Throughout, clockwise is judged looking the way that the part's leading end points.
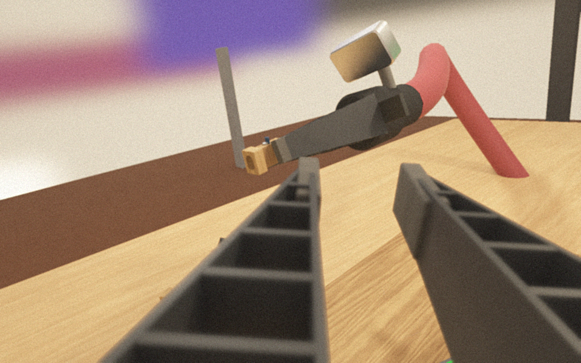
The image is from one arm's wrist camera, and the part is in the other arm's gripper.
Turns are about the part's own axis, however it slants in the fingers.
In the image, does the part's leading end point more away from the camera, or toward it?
Toward
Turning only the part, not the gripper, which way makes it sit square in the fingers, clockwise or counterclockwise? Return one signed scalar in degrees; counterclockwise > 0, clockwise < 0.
-18
